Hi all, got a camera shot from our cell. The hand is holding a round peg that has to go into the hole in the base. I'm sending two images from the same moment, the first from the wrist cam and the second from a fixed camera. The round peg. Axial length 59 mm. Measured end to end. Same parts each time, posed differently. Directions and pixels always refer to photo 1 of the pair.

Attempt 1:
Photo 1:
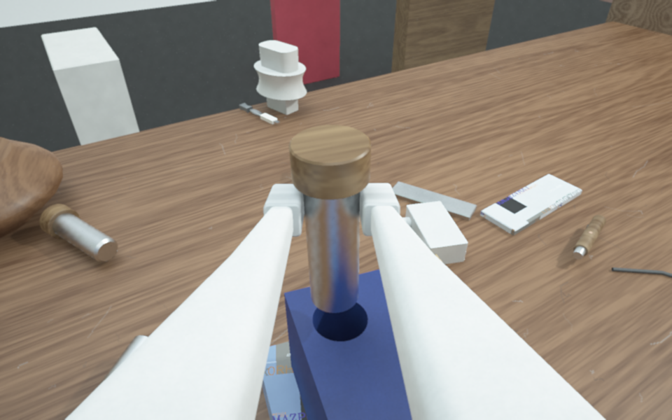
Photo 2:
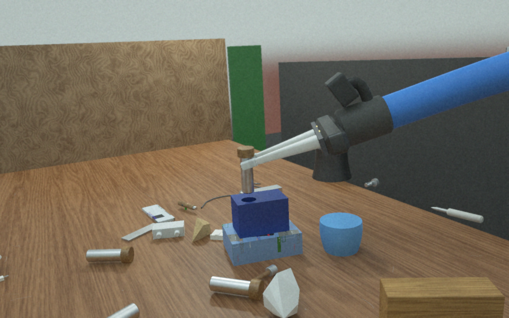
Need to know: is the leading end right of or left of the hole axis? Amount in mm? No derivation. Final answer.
Left, 1.9 mm

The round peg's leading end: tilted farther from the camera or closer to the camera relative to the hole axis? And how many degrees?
0 degrees

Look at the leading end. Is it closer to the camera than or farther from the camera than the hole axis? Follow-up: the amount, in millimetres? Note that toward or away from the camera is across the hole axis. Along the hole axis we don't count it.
0.0 mm
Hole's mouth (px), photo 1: (340, 318)
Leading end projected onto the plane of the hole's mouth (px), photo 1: (334, 318)
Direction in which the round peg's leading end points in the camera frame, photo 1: [0.02, 0.80, 0.60]

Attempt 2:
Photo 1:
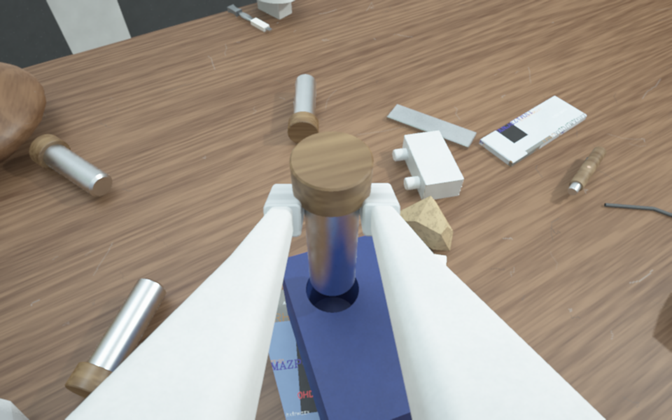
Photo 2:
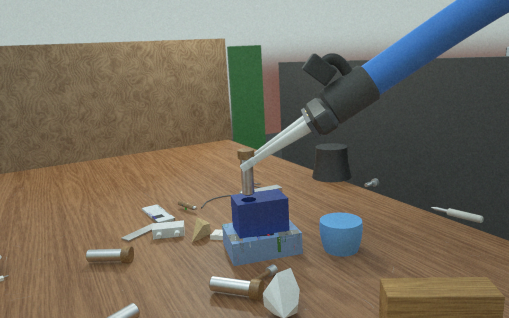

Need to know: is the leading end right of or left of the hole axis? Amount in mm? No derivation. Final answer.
0.0 mm

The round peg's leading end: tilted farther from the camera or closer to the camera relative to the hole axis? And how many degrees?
0 degrees

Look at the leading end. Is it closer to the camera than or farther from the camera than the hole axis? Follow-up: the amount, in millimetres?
0.0 mm
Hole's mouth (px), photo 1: (332, 288)
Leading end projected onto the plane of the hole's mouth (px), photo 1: (332, 288)
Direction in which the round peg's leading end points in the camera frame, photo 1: [0.00, 0.63, 0.78]

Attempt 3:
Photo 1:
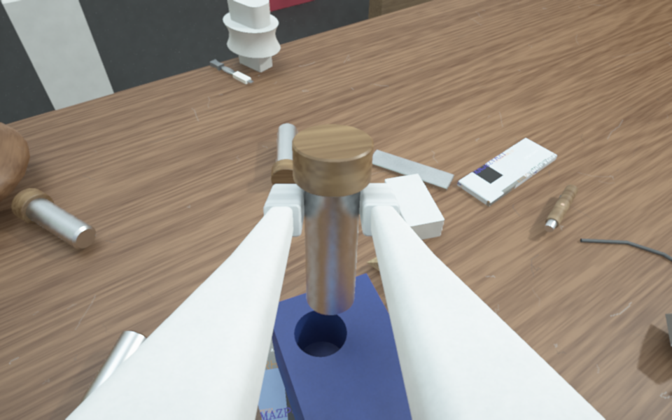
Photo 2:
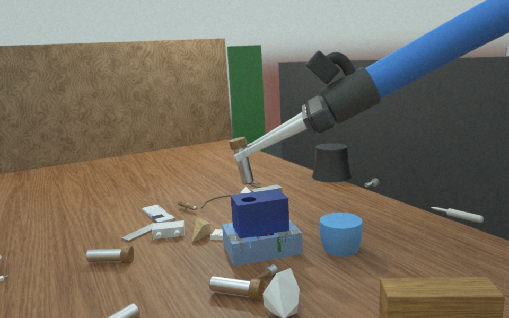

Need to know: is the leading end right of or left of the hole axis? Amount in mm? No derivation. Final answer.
Right, 3.6 mm

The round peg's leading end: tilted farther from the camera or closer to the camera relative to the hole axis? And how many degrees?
Closer, 11 degrees

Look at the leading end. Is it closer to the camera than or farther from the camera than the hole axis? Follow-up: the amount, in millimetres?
Closer, 0.3 mm
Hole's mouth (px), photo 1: (320, 332)
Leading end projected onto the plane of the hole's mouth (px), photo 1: (330, 332)
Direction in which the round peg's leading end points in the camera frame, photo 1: [-0.02, 0.82, 0.57]
